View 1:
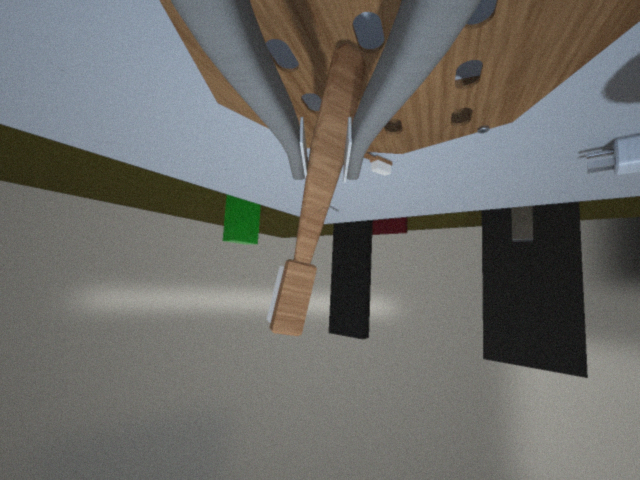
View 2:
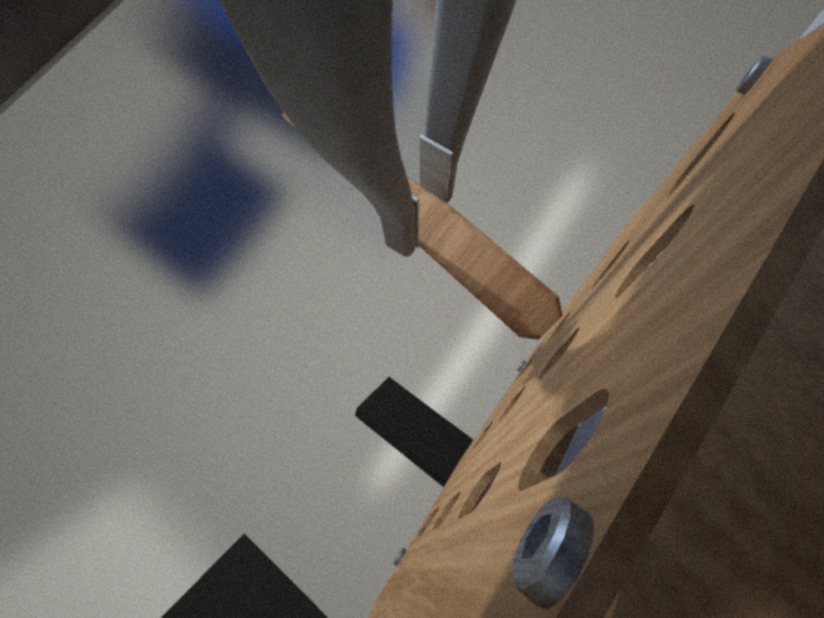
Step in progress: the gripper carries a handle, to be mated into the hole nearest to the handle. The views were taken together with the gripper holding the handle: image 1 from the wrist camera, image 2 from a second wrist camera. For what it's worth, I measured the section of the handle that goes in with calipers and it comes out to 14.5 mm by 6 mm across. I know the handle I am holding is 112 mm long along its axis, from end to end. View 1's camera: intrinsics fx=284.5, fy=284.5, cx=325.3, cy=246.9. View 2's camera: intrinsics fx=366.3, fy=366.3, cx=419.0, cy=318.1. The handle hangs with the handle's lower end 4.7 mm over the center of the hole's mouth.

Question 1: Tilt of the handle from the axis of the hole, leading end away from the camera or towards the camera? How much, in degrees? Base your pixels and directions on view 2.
3.0° towards
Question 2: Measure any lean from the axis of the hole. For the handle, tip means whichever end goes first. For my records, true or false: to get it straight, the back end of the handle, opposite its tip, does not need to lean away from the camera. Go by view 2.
True
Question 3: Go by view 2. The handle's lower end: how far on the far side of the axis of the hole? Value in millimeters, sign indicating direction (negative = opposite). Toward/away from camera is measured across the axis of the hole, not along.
4.9
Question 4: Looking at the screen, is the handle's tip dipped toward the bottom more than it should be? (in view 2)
Yes
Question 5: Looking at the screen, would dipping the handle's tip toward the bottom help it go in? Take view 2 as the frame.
No
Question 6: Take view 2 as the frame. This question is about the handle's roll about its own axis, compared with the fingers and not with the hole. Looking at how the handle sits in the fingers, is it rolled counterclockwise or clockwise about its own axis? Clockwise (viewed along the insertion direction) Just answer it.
Clockwise
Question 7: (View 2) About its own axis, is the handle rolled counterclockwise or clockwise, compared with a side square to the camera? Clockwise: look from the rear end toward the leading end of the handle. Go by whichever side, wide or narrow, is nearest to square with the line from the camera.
Clockwise
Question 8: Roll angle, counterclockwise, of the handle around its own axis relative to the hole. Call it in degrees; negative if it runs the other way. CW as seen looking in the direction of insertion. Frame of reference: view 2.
43.3
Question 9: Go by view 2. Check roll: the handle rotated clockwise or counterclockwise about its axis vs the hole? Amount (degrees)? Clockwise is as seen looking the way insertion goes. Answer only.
43.3° counterclockwise
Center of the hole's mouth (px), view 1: (369, 34)
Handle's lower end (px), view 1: (352, 51)
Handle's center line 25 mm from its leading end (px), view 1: (338, 108)
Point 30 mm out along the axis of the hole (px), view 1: (366, 107)
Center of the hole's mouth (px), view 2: (557, 354)
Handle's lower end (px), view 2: (550, 327)
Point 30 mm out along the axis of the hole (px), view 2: (456, 289)
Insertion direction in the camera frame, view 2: [0.80, 0.55, -0.24]
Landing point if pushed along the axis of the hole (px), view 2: (567, 337)
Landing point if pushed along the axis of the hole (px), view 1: (352, 40)
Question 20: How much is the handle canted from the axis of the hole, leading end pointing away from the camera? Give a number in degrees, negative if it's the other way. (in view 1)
1.2
